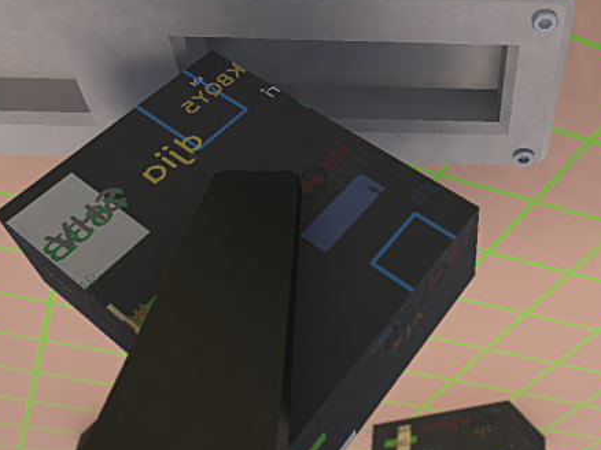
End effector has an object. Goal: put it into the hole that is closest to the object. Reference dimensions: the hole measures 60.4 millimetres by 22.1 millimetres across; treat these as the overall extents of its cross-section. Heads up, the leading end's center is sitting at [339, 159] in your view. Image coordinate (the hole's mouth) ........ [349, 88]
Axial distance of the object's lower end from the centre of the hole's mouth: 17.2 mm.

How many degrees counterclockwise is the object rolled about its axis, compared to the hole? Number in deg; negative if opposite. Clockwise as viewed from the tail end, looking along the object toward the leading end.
+1
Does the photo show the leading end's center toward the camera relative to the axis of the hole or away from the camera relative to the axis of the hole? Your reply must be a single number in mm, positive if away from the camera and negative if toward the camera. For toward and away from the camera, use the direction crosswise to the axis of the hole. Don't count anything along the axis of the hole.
+0.1
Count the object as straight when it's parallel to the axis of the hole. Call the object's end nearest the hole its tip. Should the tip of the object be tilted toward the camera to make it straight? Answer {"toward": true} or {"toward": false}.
{"toward": false}
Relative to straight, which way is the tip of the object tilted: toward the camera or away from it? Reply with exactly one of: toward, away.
toward
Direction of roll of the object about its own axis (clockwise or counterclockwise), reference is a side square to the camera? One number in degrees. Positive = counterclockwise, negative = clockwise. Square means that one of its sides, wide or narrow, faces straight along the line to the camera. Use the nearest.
+30
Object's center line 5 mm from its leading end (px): [320, 177]
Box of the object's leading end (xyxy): [212, 49, 479, 275]
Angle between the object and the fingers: 35°
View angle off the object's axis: 66°
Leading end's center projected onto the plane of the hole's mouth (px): [349, 89]
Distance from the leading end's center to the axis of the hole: 0.1 mm
